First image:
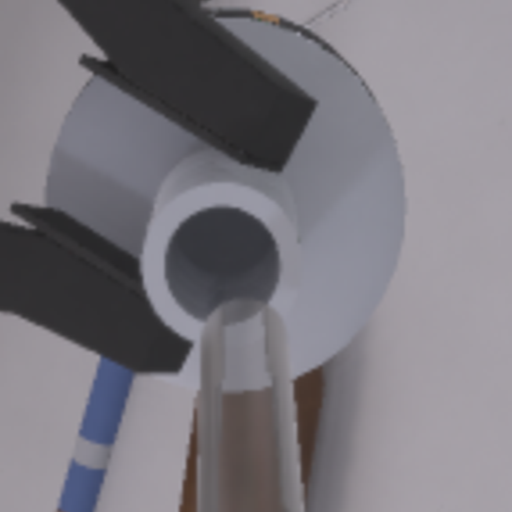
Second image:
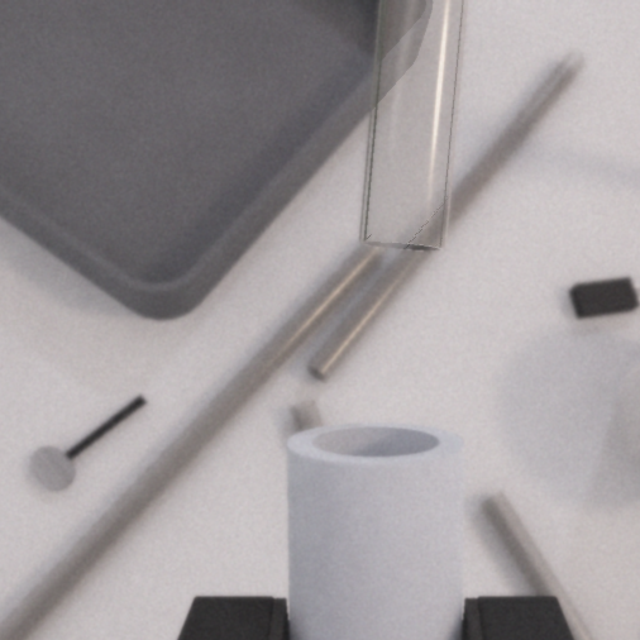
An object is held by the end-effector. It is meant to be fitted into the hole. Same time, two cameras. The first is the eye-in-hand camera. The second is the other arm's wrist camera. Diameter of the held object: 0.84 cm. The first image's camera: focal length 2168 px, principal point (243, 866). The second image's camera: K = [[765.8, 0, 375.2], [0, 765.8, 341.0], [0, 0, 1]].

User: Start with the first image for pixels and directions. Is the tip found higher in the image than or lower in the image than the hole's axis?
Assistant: lower
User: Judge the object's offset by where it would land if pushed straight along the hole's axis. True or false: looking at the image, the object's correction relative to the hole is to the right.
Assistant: False
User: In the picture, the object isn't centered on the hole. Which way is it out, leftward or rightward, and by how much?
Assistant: Rightward, 2.3 mm
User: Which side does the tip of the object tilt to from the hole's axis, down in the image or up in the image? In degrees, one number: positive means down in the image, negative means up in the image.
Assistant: -6.1
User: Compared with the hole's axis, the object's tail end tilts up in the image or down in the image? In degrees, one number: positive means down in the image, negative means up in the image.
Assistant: +6.1
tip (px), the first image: (244, 342)
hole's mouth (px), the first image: (222, 266)
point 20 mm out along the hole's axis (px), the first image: (220, 302)
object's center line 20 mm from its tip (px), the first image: (246, 412)
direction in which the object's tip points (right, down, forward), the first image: [-0.01, -0.51, 0.86]
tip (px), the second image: (402, 246)
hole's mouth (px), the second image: (375, 440)
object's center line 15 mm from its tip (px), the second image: (416, 88)
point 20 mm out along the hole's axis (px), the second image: (375, 223)
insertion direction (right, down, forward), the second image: [0.00, 0.99, 0.11]
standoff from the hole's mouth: 18.0 mm
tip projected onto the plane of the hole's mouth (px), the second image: (401, 431)
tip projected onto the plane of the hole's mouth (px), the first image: (244, 306)
